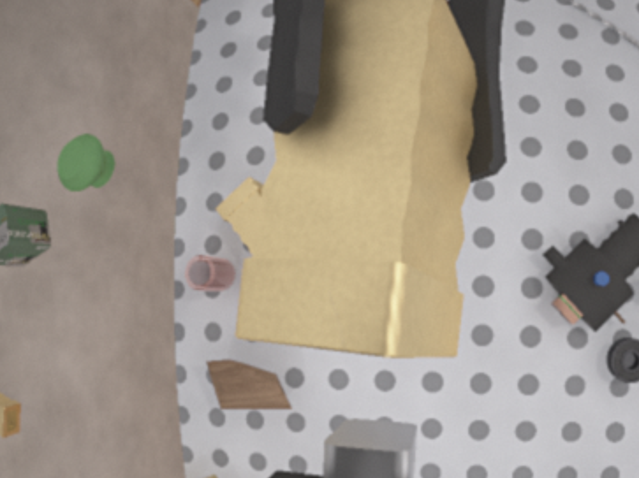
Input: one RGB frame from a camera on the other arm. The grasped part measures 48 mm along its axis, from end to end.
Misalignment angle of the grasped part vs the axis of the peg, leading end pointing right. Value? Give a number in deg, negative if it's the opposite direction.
-3
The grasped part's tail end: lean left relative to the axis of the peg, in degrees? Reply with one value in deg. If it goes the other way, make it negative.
-3
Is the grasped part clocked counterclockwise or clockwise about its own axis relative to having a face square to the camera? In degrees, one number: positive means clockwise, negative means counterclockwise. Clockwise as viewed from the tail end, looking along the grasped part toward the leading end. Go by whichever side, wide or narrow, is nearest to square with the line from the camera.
+26
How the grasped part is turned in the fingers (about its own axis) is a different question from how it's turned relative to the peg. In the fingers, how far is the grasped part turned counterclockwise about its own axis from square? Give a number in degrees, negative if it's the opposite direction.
+31
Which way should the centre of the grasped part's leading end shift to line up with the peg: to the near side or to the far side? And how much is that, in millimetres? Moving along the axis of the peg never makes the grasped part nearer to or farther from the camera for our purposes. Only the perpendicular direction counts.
Far side, 0.8 mm
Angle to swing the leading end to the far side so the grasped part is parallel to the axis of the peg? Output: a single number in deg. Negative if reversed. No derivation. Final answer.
+1
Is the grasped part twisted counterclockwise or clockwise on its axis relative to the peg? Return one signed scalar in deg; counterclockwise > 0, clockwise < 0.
-16
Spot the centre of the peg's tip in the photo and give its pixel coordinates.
(375, 432)
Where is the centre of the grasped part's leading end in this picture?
(357, 348)
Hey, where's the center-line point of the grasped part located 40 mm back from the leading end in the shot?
(393, 73)
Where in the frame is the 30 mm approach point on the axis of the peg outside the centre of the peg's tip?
(389, 211)
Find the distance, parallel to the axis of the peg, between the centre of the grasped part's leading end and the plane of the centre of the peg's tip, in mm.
11.3 mm
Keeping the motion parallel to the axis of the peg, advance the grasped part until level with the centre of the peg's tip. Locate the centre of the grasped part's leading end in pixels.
(353, 433)
